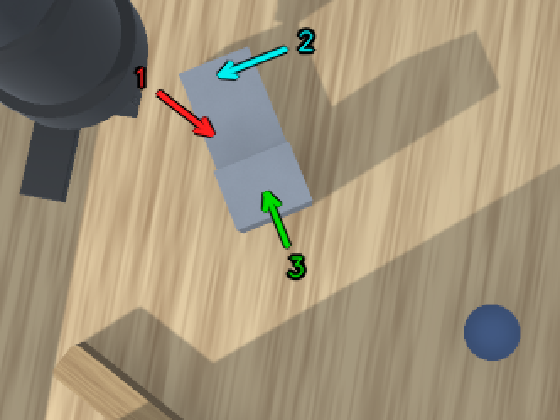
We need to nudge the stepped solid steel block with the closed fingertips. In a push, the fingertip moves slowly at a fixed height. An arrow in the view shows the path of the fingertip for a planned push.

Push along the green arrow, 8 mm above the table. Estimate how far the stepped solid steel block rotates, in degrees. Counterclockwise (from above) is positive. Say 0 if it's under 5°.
0
